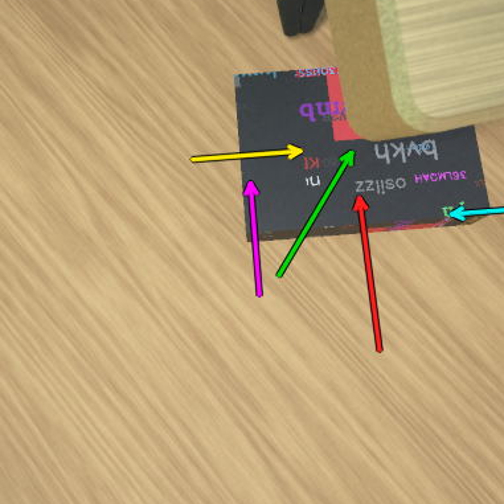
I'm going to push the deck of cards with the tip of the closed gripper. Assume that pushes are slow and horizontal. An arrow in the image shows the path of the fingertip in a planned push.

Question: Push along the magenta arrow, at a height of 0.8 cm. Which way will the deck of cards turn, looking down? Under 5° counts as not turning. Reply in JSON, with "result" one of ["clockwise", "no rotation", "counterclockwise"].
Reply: {"result": "clockwise"}
